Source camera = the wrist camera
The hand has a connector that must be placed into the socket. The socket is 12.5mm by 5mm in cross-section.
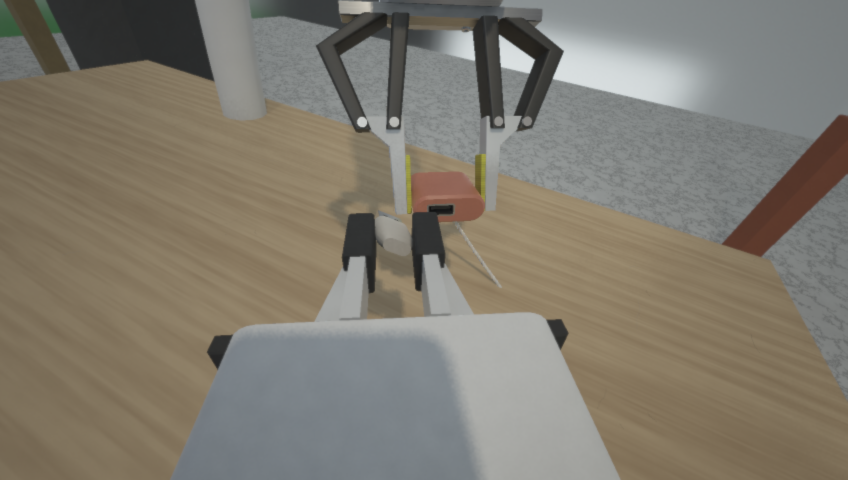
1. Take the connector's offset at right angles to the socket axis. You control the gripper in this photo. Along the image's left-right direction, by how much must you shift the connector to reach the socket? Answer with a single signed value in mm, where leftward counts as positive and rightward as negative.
-26 mm
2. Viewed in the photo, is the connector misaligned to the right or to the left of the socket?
Left
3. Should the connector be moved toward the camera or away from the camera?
away from the camera
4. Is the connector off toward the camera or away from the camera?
toward the camera
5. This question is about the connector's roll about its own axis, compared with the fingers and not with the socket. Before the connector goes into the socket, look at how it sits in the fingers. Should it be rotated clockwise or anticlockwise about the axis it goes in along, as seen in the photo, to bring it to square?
It should be rotated anticlockwise.
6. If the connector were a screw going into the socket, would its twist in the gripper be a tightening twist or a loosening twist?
It would be a tightening twist of 25 degrees.
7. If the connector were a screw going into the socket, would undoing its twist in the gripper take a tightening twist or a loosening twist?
It would take a loosening twist of 25 degrees.
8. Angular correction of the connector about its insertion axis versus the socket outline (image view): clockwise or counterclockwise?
counterclockwise
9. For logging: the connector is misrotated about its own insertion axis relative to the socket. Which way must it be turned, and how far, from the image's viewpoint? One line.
counterclockwise 26 degrees
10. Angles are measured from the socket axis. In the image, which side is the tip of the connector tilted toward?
Left
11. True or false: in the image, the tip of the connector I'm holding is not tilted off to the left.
False
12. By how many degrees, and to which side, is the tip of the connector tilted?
6° to the left
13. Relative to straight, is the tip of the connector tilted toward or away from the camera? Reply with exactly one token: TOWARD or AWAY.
AWAY
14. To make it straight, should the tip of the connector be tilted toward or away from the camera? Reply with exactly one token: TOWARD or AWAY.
TOWARD
